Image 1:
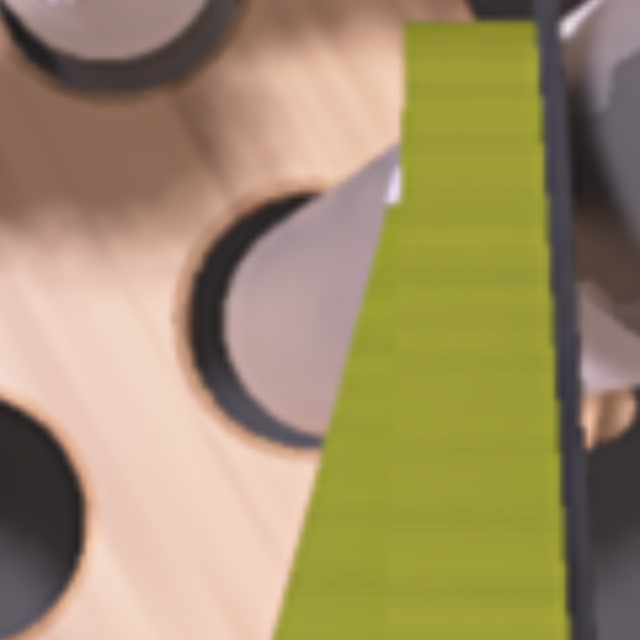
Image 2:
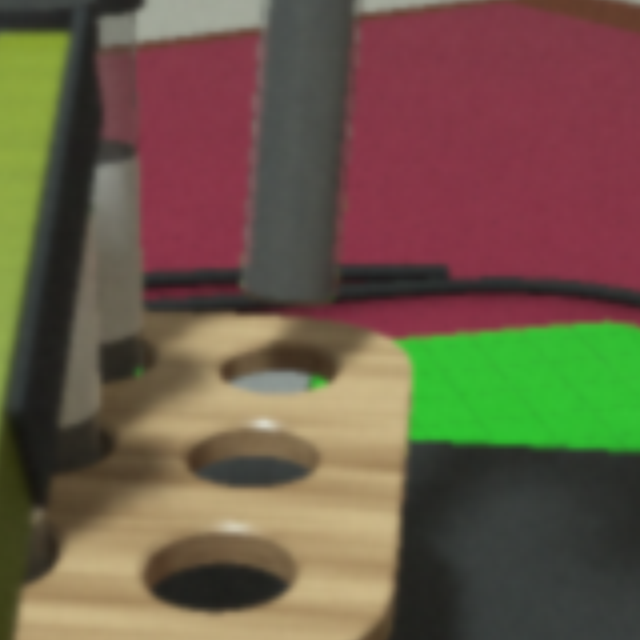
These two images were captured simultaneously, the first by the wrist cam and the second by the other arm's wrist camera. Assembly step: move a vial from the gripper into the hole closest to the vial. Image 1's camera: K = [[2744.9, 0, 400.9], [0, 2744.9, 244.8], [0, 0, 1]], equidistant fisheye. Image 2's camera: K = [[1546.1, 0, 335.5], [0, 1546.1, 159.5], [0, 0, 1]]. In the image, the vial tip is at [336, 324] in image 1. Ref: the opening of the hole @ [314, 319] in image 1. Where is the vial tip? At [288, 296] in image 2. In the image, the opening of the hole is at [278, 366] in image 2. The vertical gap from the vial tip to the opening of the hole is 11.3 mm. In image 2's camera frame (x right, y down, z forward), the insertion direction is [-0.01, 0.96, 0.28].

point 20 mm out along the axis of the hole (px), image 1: [308, 309]
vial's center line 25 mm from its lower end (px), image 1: [411, 292]
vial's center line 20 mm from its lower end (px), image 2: [298, 168]
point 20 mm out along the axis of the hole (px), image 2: [279, 245]
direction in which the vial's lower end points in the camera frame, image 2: [-0.08, 0.99, 0.11]
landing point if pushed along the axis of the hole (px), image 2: [288, 363]
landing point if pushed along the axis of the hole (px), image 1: [338, 329]
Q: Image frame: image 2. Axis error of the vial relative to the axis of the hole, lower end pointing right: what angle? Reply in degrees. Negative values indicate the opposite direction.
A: -4
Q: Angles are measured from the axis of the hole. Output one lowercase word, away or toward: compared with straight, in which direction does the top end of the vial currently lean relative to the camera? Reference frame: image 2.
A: away
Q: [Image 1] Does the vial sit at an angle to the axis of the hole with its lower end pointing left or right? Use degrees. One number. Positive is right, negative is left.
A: -11
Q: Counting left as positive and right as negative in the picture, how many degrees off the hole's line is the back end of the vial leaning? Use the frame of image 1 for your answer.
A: -11°
